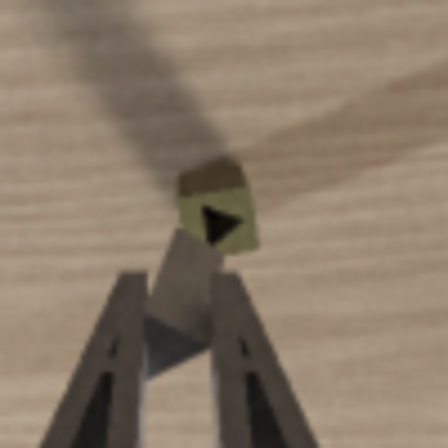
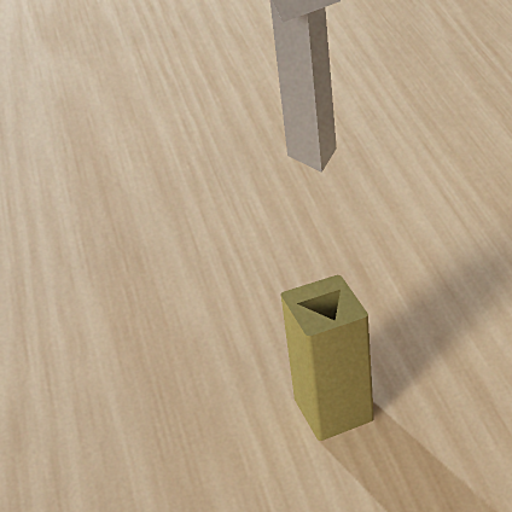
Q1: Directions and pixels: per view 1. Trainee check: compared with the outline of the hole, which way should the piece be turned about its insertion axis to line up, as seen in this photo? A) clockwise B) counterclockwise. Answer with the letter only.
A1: B

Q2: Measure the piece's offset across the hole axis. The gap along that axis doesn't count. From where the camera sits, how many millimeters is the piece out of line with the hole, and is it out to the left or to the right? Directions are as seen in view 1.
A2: 6.3 mm, to the left

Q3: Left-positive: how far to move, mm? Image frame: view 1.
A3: -6.3 mm

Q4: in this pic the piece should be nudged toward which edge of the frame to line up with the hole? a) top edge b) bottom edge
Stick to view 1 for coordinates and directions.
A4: b

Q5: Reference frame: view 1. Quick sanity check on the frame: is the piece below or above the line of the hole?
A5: Above

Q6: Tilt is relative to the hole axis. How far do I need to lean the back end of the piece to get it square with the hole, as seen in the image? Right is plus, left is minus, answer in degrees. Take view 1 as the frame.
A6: 4°

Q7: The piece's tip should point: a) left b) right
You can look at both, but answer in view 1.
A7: a
